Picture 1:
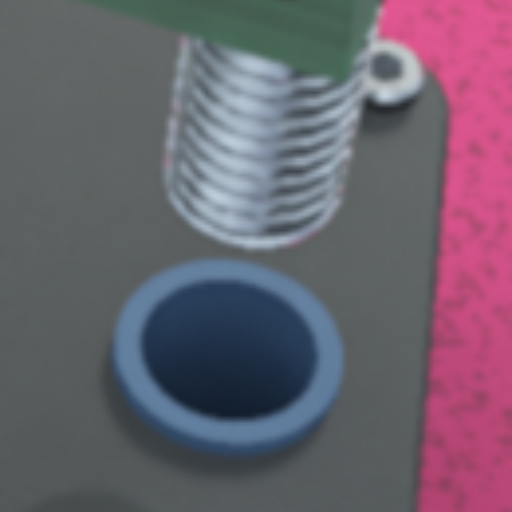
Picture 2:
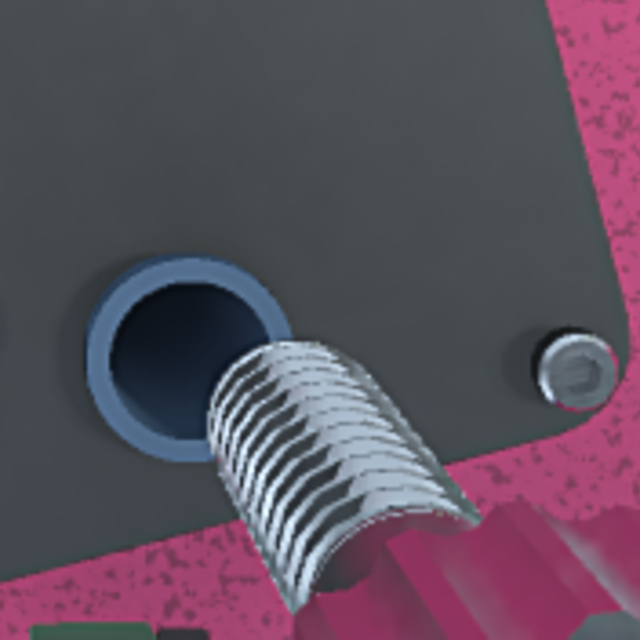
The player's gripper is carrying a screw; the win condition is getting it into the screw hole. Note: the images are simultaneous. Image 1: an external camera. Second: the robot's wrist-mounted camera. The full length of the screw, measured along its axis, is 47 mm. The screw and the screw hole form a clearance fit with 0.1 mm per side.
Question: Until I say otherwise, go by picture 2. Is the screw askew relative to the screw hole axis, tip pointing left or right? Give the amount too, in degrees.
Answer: 2° right

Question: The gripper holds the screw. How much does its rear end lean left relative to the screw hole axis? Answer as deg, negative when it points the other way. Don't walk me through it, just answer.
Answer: 2

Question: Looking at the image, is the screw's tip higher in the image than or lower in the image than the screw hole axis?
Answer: higher
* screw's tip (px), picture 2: [293, 422]
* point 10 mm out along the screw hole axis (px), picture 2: [227, 421]

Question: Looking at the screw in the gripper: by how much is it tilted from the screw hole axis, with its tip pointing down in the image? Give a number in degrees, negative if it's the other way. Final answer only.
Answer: 1
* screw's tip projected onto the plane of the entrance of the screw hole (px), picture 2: [236, 340]
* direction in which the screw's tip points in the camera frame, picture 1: [0.00, 0.58, 0.82]
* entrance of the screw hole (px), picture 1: [229, 349]

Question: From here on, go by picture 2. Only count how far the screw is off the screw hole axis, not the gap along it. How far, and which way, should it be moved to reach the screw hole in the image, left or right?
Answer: 3.4 mm left

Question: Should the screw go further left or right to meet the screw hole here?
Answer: left
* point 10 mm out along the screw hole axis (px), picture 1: [248, 259]
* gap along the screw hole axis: 13.4 mm
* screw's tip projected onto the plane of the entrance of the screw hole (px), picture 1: [226, 305]
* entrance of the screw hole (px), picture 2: [190, 361]
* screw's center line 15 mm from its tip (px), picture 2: [367, 539]
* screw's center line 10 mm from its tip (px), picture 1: [269, 84]
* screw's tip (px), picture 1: [252, 182]
